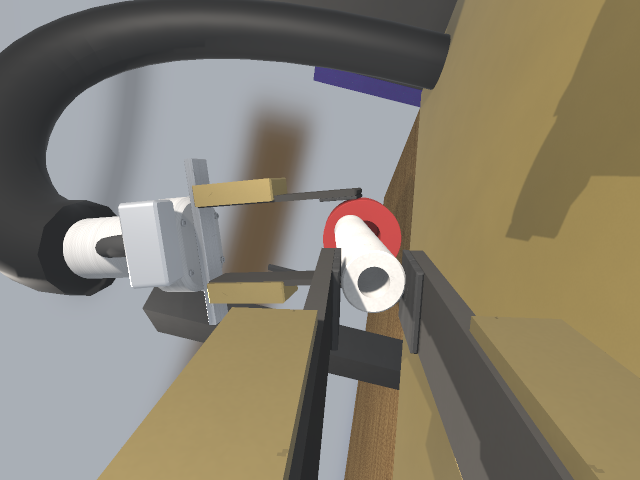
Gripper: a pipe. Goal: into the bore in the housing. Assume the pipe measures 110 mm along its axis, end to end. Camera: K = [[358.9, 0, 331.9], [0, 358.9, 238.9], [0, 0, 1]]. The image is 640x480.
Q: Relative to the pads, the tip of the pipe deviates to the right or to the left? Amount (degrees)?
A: left, 3°
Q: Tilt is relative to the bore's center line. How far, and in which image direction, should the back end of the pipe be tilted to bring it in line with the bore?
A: 2° to the left
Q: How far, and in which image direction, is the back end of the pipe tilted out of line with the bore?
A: 2° to the right
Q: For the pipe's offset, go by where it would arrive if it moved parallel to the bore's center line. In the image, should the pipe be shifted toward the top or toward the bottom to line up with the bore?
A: Toward the bottom
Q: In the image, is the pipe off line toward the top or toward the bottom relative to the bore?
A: Toward the top
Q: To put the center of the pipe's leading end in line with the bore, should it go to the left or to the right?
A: right
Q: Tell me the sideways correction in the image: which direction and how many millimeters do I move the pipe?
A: Right, 8.5 mm
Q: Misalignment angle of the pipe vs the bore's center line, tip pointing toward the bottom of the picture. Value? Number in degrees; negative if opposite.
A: 2
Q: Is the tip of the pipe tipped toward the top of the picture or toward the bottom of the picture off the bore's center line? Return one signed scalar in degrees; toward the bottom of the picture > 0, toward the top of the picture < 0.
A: 2
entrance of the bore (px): (364, 236)
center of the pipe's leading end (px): (350, 230)
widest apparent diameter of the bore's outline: 32 px
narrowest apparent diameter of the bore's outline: 31 px
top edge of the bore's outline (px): (364, 220)
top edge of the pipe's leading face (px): (350, 214)
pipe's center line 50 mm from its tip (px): (357, 245)
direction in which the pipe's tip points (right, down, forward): [-0.01, -0.16, 0.99]
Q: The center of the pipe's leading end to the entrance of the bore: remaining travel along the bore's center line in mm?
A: Unclear from nearly end-on: probably 0 to 15 mm. A look from the side would settle it.
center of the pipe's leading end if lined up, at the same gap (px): (364, 236)
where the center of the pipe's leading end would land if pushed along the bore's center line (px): (350, 230)
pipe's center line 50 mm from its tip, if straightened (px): (353, 249)
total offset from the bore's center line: 9.1 mm
